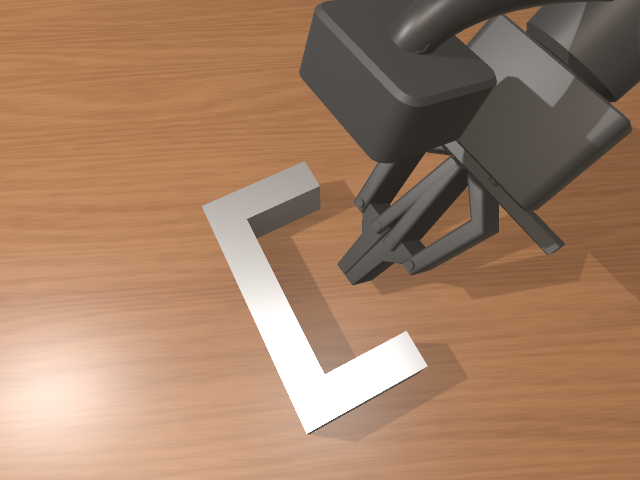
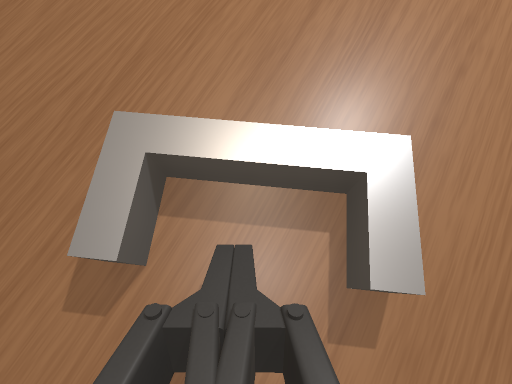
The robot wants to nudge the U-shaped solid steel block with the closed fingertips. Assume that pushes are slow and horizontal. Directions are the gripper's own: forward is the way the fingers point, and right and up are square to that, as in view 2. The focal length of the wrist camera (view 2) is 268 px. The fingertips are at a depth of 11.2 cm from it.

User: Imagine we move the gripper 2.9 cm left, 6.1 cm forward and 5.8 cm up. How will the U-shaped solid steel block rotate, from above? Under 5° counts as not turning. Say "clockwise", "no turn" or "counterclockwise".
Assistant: clockwise

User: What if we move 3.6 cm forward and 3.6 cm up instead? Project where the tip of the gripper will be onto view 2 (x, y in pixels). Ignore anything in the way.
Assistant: [237, 153]

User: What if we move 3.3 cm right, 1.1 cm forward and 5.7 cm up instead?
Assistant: [323, 119]
